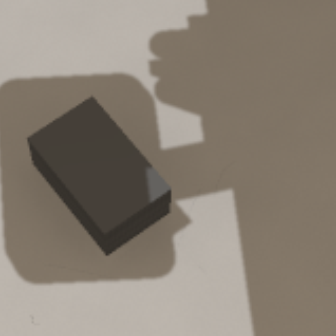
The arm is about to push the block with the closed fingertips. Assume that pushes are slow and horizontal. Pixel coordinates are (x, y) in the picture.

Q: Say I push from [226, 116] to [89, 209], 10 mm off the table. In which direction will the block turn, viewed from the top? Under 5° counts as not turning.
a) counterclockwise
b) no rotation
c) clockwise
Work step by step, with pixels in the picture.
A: In the picture, it goes mostly left.
The center of mass is at [99, 175].
The push's line passes below the center of mass.
Pushing left, below the center of mass, turns it clockwise.
Answer: c
